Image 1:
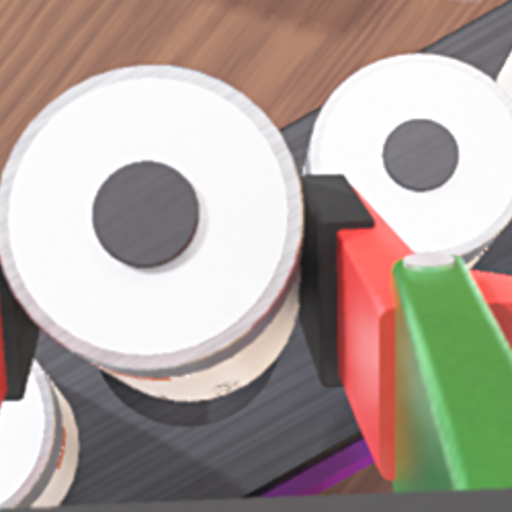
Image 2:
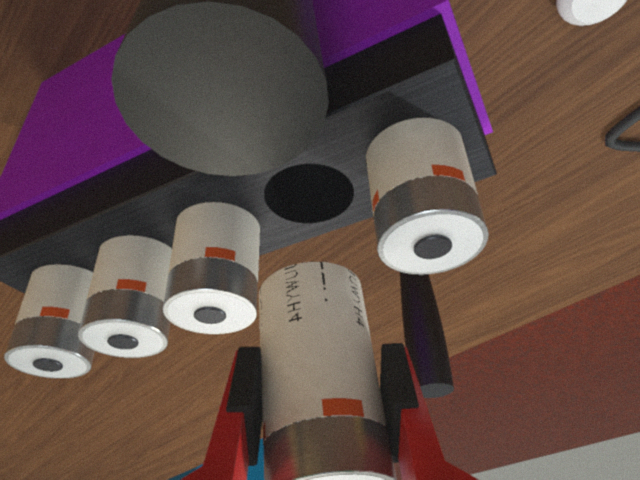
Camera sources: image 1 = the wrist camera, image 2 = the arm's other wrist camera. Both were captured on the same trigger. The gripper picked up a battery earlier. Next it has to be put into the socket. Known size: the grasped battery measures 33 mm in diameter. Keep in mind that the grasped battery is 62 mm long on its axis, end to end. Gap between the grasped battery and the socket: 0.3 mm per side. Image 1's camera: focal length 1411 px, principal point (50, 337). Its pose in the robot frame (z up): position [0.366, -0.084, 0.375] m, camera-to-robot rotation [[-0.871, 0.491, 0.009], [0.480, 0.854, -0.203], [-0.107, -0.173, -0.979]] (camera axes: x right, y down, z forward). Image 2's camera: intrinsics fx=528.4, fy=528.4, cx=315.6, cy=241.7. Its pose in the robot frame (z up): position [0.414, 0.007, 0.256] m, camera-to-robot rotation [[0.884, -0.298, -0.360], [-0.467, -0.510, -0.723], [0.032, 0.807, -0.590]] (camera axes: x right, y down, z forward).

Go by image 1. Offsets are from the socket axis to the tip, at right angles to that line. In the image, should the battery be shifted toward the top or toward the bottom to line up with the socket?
Toward the top

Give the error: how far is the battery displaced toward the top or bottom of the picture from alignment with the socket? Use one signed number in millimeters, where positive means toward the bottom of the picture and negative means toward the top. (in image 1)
+1.0 mm

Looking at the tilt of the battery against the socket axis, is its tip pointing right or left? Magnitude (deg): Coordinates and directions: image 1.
4 degrees right

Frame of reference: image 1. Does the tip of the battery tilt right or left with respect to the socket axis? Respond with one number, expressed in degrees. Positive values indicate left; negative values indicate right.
-4

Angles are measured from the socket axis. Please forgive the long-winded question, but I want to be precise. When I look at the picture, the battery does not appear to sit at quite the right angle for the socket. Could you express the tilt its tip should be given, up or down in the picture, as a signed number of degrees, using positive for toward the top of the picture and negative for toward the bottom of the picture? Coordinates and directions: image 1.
-4°

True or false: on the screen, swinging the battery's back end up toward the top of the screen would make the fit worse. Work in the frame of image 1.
False

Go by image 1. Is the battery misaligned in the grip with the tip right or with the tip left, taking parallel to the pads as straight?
right

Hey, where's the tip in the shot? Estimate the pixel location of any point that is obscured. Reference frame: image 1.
(187, 290)

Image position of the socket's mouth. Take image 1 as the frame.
(186, 333)

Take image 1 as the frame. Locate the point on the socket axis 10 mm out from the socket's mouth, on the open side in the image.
(185, 323)

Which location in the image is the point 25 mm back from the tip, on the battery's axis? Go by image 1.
(173, 265)

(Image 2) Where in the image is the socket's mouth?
(309, 195)

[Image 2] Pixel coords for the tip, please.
(310, 292)

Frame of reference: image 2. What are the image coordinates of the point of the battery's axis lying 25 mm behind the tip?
(317, 362)

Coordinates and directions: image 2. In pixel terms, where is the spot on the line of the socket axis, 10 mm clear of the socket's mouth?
(309, 216)

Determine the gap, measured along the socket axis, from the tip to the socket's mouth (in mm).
42.4

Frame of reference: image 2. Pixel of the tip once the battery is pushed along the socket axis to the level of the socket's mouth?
(307, 193)

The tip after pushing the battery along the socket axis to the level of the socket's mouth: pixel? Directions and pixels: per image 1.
(190, 339)

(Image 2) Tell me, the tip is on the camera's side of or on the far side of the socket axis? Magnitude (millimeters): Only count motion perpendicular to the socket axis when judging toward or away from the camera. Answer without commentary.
1.1 mm to the camera's side

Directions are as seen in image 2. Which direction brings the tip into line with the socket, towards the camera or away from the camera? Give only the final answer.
away
